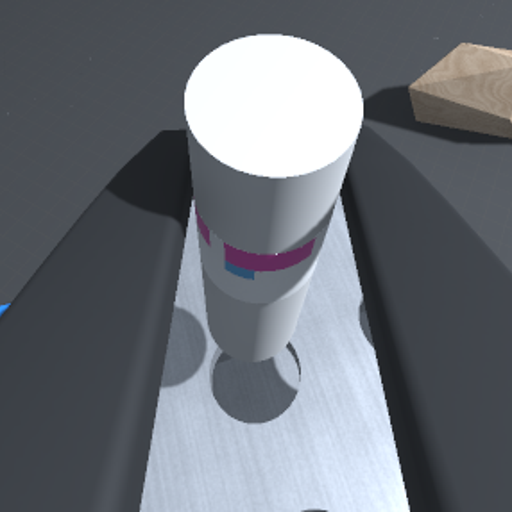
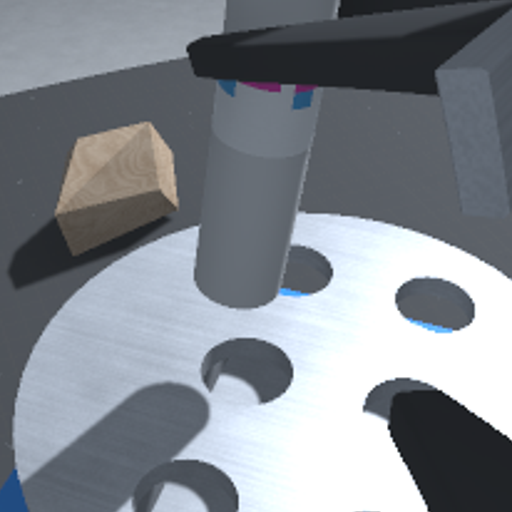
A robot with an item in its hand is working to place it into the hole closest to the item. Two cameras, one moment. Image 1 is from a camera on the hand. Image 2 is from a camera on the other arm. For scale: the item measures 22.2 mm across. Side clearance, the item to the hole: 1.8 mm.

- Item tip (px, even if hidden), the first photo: (251, 314)
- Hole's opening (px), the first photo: (255, 371)
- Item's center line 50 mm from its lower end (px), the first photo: (260, 229)
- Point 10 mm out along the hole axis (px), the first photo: (254, 359)
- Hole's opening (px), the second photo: (247, 370)
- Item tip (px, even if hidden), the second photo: (236, 281)
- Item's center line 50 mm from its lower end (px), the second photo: (266, 107)
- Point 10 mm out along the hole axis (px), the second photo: (248, 344)
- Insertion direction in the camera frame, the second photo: [0.06, 0.71, 0.70]
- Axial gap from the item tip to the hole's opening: 29.6 mm
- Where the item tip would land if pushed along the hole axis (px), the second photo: (234, 363)
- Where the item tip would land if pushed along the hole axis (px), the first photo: (255, 355)
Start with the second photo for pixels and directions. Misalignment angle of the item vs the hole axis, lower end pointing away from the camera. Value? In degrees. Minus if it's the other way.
0
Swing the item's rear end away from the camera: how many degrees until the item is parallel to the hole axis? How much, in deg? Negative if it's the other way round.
0
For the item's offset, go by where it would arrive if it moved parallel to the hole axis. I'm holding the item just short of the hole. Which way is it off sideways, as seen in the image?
Left.
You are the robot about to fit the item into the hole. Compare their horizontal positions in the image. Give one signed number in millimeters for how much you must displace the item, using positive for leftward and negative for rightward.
-3.5 mm
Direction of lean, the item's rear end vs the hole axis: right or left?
Right
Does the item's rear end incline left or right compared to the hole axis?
Right
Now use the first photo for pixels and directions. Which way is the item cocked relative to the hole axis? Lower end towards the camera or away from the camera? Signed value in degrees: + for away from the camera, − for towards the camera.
6
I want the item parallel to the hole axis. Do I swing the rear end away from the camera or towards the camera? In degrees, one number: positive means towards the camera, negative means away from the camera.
-6
